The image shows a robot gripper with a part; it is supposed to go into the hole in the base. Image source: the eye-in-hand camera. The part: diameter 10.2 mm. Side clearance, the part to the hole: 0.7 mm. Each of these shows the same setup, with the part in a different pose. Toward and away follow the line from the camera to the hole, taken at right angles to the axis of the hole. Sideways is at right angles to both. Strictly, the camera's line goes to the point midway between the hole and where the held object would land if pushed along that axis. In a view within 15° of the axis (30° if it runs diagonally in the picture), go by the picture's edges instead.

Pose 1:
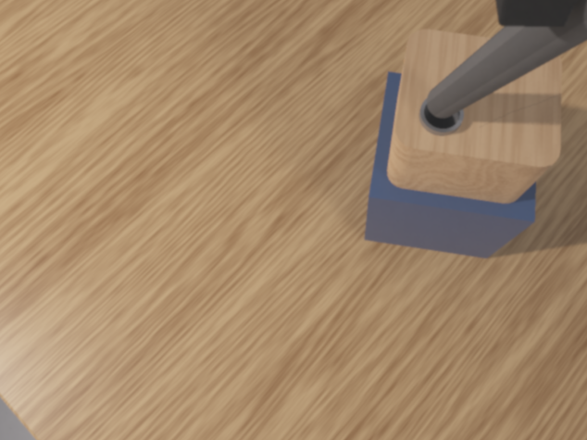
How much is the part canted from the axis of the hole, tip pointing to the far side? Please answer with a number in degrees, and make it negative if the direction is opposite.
+17

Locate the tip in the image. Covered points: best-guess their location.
(442, 101)

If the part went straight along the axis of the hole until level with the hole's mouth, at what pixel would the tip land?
(440, 108)

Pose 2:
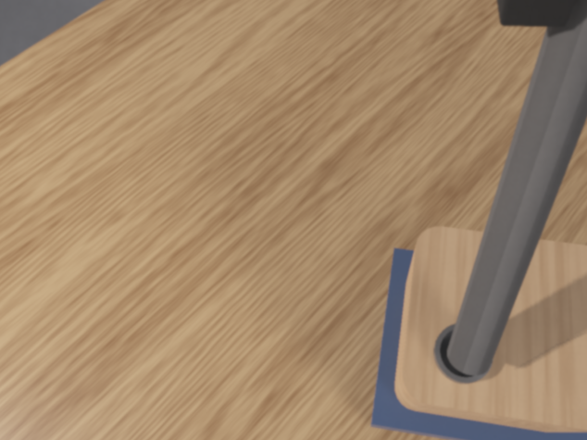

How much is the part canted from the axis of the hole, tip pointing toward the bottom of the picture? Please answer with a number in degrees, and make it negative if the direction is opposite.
+32

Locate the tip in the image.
(468, 357)

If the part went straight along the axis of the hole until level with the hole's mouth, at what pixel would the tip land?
(466, 359)

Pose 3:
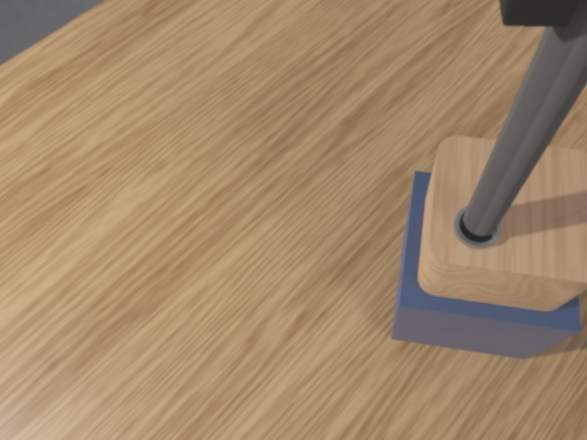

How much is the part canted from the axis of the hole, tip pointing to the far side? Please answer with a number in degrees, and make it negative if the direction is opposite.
0

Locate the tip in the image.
(480, 220)

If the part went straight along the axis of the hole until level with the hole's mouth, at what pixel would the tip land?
(478, 224)
